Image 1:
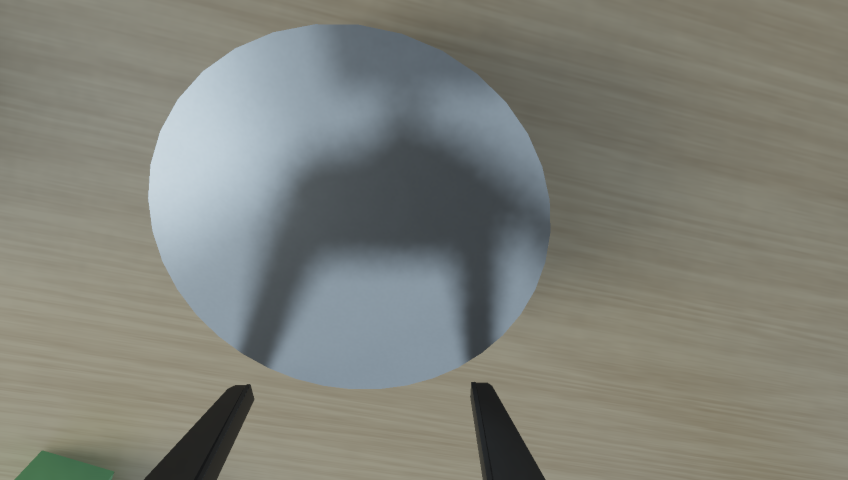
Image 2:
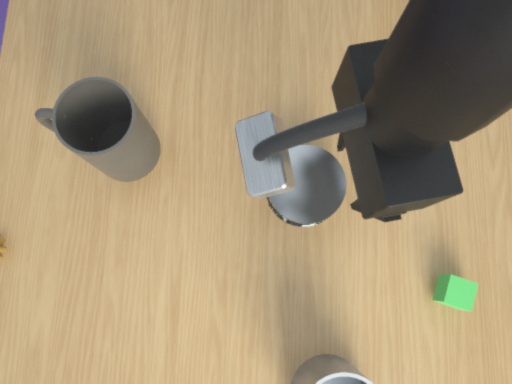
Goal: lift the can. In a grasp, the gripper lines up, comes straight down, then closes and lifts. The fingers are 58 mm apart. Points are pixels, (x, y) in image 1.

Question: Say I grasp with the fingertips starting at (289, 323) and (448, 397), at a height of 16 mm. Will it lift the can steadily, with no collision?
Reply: No
